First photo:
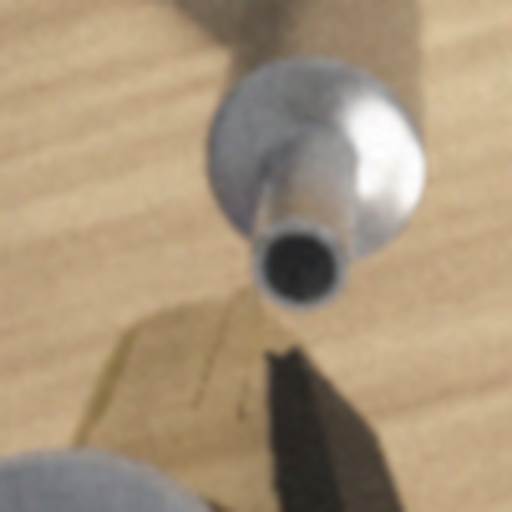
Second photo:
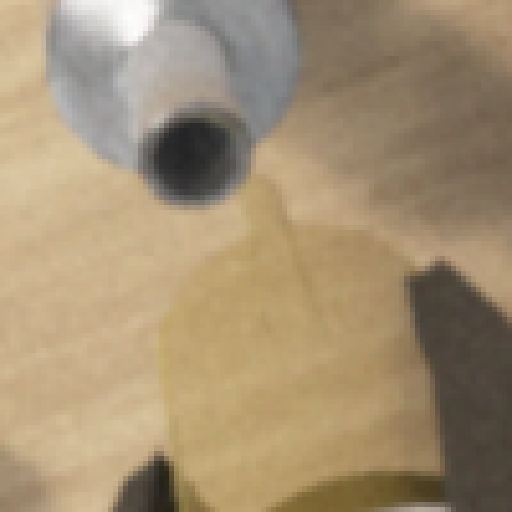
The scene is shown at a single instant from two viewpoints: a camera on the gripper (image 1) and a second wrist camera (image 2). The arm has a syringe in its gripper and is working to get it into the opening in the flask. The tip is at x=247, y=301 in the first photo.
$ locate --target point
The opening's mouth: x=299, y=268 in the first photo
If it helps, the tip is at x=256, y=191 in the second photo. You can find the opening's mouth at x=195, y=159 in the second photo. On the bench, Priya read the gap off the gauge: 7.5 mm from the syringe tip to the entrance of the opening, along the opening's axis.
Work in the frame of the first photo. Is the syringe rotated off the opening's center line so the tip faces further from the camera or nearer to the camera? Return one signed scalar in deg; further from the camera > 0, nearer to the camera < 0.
+5
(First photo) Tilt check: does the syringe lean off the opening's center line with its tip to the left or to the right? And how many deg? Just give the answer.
Right, 2 deg
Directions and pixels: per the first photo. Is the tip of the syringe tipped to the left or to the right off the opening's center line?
Right
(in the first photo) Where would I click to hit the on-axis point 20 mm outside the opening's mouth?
x=284, y=374
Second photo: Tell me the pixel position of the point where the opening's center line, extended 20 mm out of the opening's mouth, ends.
x=216, y=259
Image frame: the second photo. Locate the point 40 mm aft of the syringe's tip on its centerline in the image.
x=334, y=475
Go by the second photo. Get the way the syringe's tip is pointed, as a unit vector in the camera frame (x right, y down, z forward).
[-0.14, -0.62, 0.77]
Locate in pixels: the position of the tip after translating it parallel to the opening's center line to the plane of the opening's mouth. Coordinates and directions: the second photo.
x=247, y=156
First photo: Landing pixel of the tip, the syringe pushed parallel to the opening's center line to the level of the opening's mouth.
x=254, y=264
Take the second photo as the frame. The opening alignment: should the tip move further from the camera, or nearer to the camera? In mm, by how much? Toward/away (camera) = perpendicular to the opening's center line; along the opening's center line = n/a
Nearer, 1 mm
